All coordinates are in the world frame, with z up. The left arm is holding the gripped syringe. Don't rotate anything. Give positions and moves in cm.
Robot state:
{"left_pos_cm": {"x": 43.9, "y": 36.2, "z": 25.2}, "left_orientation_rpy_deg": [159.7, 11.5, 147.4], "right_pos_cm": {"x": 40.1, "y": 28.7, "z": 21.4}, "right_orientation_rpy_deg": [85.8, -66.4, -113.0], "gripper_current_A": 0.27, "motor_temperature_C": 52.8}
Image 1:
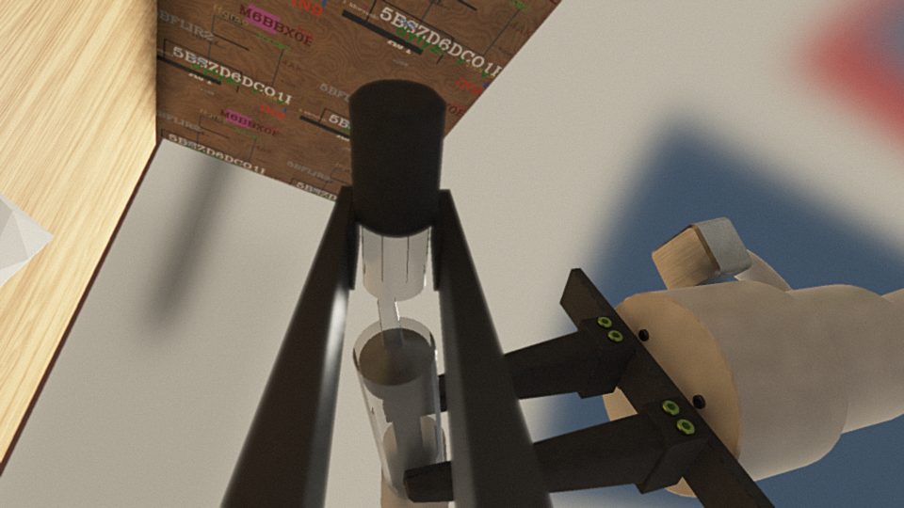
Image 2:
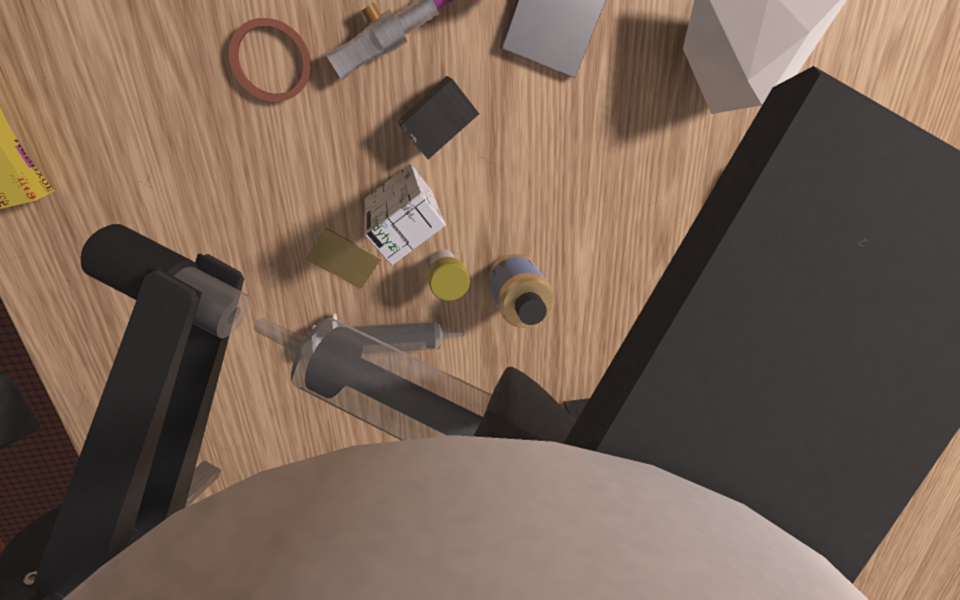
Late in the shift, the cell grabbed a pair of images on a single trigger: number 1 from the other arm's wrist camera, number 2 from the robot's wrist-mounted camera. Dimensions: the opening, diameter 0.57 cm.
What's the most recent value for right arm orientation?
[85.8, -66.4, -113.0]
